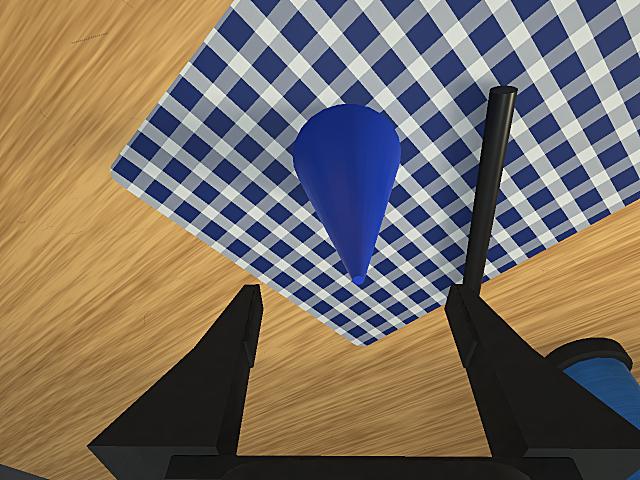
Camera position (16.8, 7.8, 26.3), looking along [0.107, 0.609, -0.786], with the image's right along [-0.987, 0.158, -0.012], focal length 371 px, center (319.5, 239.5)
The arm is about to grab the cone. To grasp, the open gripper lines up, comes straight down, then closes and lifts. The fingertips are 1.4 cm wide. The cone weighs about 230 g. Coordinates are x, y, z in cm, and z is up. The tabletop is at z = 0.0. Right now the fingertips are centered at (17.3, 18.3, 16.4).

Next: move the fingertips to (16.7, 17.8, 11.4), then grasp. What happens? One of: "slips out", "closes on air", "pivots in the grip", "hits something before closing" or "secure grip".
closes on air

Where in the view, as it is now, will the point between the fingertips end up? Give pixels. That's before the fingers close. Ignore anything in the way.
(357, 211)
